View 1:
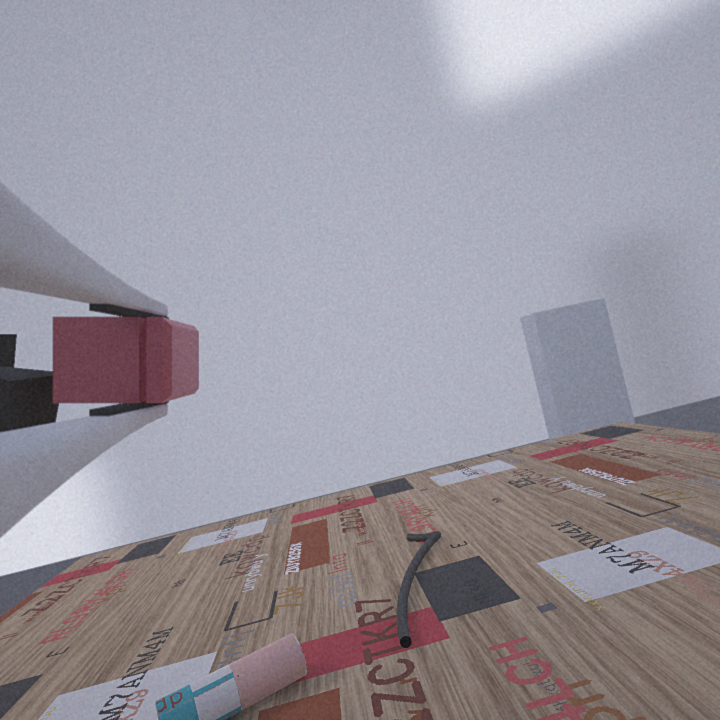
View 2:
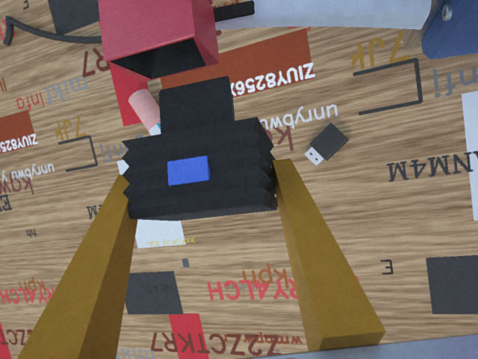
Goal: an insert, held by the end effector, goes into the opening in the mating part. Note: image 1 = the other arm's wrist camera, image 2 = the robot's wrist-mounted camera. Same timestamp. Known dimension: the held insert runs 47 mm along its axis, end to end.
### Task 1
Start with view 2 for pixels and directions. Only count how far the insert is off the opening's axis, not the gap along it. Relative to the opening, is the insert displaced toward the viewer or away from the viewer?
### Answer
Away from the viewer
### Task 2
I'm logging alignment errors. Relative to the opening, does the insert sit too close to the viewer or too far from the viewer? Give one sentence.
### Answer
It sits too far from the viewer.
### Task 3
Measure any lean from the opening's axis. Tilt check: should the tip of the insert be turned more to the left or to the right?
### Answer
left
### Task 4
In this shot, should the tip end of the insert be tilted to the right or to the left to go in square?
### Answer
It should be tilted to the left.
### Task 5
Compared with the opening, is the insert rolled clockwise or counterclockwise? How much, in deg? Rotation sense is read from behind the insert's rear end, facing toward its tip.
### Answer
clockwise, 2.5°
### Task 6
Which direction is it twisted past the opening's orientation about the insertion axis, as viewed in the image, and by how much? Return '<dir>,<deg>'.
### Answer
clockwise,2.5
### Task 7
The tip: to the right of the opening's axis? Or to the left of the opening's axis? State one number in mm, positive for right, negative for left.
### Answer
12.1
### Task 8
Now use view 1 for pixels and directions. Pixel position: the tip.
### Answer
[37, 406]
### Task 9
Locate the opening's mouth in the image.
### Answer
[83, 359]
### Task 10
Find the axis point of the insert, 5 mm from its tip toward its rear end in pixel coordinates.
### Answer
[18, 404]
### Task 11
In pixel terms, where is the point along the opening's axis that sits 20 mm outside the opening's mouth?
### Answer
[11, 359]
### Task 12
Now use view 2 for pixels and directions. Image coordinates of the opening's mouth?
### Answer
[164, 62]
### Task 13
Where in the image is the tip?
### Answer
[201, 91]
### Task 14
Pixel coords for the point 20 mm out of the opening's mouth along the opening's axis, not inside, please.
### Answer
[170, 116]
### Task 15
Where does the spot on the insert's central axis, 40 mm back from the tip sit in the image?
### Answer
[208, 194]
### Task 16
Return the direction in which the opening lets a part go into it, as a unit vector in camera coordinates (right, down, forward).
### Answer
[-0.12, -0.99, 0.08]
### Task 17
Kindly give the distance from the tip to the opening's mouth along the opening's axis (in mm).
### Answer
8.6 mm
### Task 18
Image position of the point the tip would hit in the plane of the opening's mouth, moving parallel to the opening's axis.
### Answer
[198, 70]
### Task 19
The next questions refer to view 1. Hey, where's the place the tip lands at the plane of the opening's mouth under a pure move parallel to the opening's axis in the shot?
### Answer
[70, 405]
